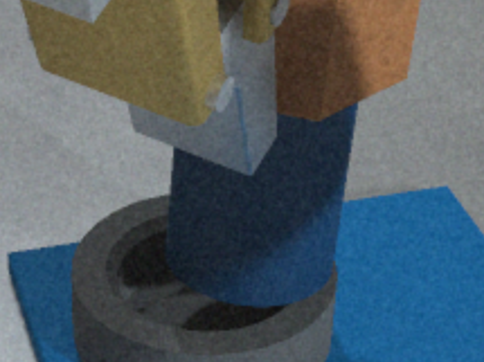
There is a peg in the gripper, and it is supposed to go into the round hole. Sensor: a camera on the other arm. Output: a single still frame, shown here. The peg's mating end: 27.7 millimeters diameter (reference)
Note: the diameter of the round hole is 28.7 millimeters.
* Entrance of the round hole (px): (204, 267)
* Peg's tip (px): (248, 257)
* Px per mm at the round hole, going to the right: 6.1
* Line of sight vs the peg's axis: 56°
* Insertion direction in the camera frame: [-0.02, 0.80, 0.60]
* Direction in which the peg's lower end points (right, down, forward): [-0.07, 0.83, 0.55]
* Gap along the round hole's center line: 1 mm
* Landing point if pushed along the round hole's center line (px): (248, 262)
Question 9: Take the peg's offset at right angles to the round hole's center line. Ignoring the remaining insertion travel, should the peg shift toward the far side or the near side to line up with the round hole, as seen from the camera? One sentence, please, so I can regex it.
It should shift toward the near side.
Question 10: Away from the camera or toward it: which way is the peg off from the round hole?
away
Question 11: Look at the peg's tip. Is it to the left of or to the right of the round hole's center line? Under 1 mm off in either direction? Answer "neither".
Right
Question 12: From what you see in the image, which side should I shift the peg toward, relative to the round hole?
The left
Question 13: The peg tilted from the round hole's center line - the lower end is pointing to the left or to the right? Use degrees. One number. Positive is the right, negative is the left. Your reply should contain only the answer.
-3
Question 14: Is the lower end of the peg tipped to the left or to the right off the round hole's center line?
Left
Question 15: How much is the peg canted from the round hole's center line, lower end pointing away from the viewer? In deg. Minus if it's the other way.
-3
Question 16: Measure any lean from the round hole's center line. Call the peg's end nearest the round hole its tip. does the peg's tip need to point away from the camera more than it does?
yes
